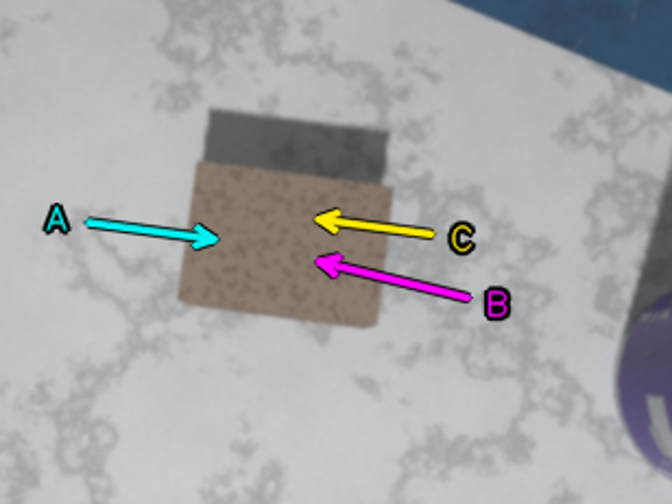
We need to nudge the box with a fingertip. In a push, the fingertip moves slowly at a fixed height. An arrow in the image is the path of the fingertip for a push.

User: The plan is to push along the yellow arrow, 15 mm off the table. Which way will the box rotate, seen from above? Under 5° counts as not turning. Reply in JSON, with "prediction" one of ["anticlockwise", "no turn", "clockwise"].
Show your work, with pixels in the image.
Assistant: The push goes from [431, 234] to [319, 219].
In the image, it goes mostly left.
The center of mass is at [285, 249].
The push's line passes above the center of mass.
Pushing left, above the center of mass, turns it counterclockwise.
Answer: {"prediction": "anticlockwise"}
